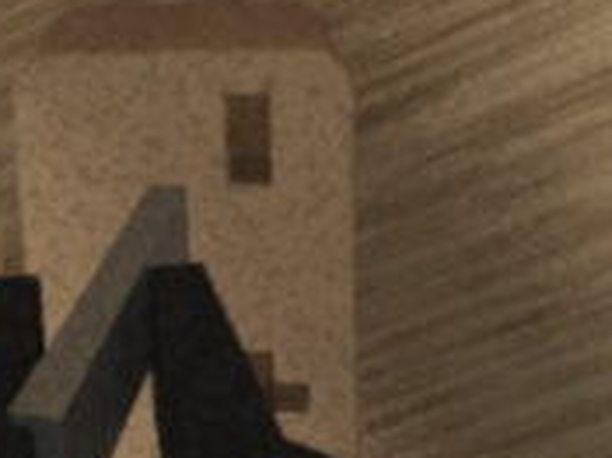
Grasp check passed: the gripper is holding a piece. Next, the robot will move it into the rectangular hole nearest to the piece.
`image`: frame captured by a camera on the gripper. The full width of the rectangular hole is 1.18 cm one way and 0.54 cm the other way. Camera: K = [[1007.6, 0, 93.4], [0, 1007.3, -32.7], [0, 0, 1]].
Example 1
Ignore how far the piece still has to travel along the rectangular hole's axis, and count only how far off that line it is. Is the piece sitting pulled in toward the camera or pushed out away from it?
Pushed out away from the camera, 2.8 mm.
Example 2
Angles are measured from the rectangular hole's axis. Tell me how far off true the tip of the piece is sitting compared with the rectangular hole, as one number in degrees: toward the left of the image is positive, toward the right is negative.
-11°
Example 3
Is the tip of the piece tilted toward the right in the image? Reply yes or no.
yes
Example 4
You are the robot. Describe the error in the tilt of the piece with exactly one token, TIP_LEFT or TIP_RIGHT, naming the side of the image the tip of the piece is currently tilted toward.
TIP_RIGHT
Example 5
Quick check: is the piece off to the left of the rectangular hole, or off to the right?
It's off to the left.
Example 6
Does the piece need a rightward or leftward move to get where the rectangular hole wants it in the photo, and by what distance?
Rightward, 9.1 mm
